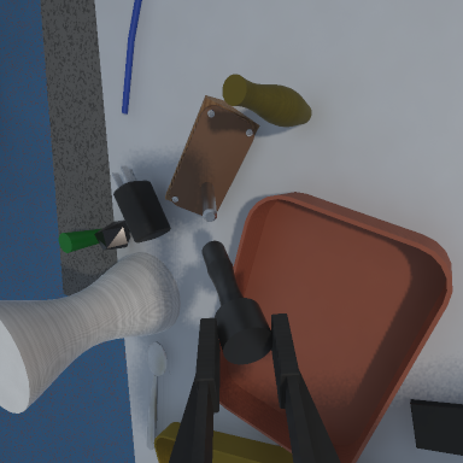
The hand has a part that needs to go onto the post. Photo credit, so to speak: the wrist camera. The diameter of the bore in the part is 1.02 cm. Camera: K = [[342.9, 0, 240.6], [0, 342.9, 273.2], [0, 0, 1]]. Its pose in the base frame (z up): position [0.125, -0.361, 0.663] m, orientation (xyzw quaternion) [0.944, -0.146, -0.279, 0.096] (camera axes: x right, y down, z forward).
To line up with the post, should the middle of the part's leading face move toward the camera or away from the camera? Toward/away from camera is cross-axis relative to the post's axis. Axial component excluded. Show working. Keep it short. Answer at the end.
Leading end at (213, 250), post at (210, 216)
Gap along the axis ≈ 29.0 mm
Pushed straight on, it lands at (210, 225)
Its miss has a component of 9.3 px away from the camera
Scale that way ≈ 1.36 px/mm
Offset = 9.3 / 1.36 = 6.8 mm
Answer: toward
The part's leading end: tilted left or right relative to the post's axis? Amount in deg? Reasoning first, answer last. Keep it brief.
Leading end at (213, 250)
50 mm back along its center line: (234, 306)
If it were straight, that would be at (218, 308)
The difference has a component of 15.3 px right
At about 2.09 px/mm, that's 15.3 / 2.09 = 7.3 mm
Its tail end leans asin(7.3 / 50) = 8° that way, so its leading end points left
Answer: left, 8°
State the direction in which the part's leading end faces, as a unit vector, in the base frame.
[-0.50, 0.56, -0.66]
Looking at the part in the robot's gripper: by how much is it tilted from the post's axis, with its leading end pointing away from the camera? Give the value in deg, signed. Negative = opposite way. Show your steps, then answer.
Leading end at (213, 250)
50 mm back along its center line: (234, 306)
If it were straight, that would be at (218, 308)
The difference has a component of 0.4 px toward the camera
At about 1.52 px/mm, that's 0.4 / 1.52 = 0.3 mm
Its tail end leans asin(0.3 / 50) = 0° that way
Answer: 0
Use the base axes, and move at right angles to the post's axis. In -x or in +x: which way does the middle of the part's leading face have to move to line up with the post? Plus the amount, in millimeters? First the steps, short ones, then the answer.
Move right ≈ 0.1 mm, along [0.78, -0.24, -0.58]
Move away from the camera ≈ -6.8 mm, along [-0.49, -0.81, -0.32]
x: 0.1 × 0.78 + -6.8 × -0.49 = 3.4 mm
Answer: +x, 3.4 mm
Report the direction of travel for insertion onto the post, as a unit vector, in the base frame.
[-0.39, 0.54, -0.75]
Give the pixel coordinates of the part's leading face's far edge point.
(214, 259)
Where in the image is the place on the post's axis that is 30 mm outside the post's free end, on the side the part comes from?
(212, 241)
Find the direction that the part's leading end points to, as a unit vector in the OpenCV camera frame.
[-0.26, -0.59, 0.77]
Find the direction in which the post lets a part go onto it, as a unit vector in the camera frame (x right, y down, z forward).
[-0.12, -0.61, 0.78]
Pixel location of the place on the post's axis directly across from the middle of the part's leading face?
(212, 240)
